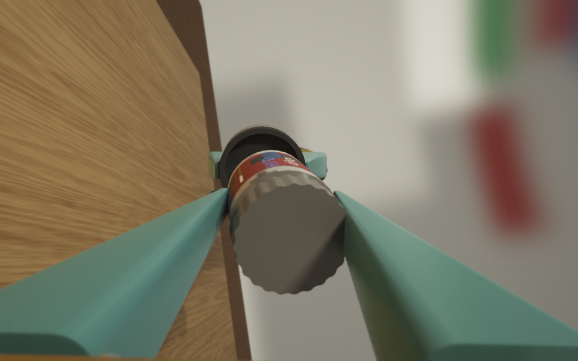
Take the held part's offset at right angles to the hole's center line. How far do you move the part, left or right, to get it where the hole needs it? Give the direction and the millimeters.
1 mm left
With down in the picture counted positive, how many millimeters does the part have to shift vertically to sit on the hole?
2 mm
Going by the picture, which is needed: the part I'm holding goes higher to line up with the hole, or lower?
lower
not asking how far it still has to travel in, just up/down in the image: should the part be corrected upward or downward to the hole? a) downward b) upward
a
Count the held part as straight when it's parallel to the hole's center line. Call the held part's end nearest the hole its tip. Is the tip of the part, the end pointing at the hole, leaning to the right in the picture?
No
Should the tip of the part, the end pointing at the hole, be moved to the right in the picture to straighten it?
Yes
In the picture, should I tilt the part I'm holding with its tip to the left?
No
